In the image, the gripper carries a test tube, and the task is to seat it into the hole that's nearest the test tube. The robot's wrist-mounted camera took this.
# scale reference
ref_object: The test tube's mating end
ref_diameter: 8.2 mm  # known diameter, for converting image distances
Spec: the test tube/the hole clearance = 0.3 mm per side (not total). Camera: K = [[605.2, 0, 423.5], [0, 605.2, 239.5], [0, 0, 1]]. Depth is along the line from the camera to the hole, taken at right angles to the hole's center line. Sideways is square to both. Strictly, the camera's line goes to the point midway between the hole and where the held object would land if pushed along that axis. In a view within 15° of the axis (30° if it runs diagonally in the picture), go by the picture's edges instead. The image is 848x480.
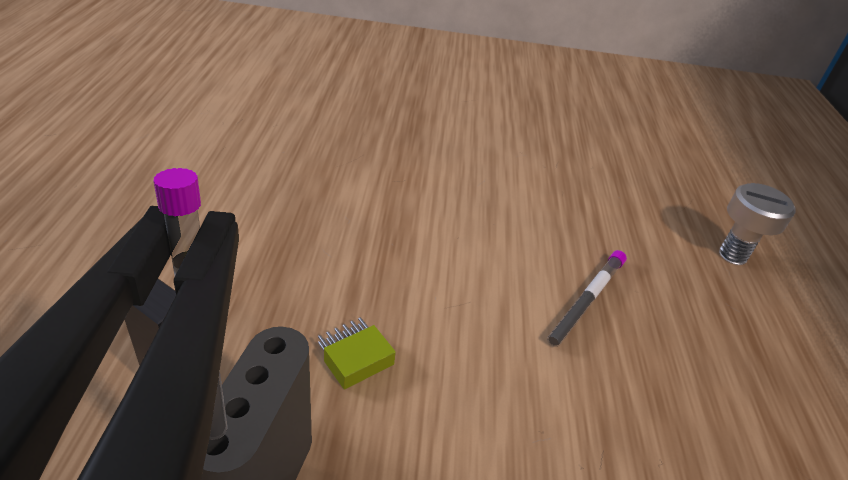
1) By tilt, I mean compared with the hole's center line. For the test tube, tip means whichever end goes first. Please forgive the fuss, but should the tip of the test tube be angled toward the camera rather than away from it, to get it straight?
No
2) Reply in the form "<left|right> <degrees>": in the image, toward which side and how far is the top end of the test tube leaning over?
right 2.1
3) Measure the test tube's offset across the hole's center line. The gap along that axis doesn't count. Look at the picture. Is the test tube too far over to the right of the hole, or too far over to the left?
right
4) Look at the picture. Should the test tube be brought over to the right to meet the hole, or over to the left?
left
